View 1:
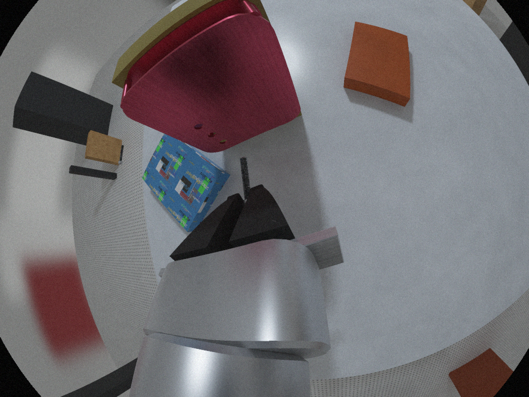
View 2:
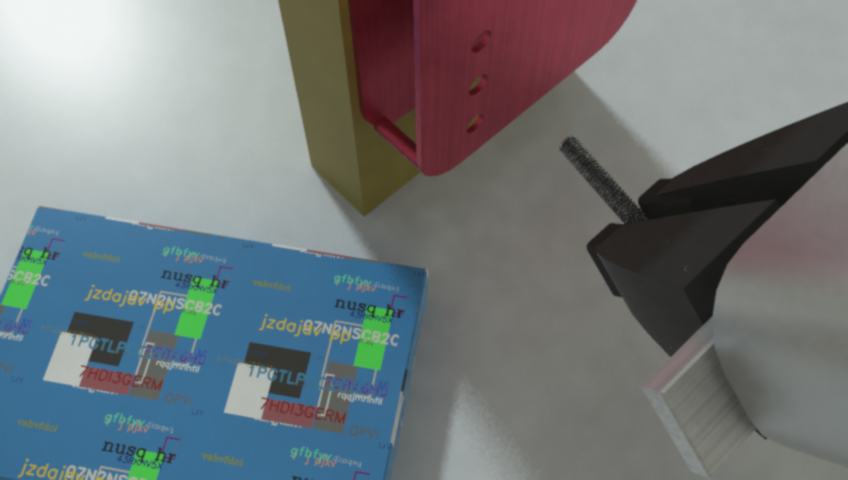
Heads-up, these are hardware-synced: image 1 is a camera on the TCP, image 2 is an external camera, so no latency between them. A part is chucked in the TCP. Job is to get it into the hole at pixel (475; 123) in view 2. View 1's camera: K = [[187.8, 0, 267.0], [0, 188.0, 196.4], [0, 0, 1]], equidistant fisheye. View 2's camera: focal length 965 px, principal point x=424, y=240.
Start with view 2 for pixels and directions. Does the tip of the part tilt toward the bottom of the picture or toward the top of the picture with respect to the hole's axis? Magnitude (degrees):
up, 8°
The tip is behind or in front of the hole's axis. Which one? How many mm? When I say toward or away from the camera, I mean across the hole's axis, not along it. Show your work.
View 2: tip at x=566, y=142, hole at x=475, y=123
View 1: tip at x=243, y=158, hole at x=223, y=141
Let g be the gap along the axis, d the offset away from view 2's camera, and s the offset downward in view 2
s ≈ -12.1 mm
In view 2 it looks 22.5 mm out along the axis: 0.92 g + 0.38 d + 0.01 s = 22.5
In view 1 it looks 12.2 mm across the axis (right is positive): 0.8 d - 0.6 s = 12.2
Solving: g = 22.0 mm, d = 6.2 mm
Answer: behind, 6.2 mm
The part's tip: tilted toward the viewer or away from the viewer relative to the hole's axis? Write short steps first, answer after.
If it were straight, the part would be seen about 72° from end-on
It's seen about 67° from end-on
Its tail end leans 72 - 67 = 5° toward the viewer, so its tip points away from the viewer
Answer: away
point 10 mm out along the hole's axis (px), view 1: x=225, y=151
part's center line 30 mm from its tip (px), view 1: x=247, y=195
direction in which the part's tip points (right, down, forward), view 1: [-0.13, -0.98, 0.12]
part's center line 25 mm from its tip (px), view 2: x=624, y=208
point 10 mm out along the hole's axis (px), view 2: x=500, y=145
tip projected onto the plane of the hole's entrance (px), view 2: x=509, y=95
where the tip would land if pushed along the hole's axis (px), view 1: x=236, y=135
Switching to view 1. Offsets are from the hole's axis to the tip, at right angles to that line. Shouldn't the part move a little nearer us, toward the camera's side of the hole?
No
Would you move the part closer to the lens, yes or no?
No
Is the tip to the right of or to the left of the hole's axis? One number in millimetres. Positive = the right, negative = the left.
12.5
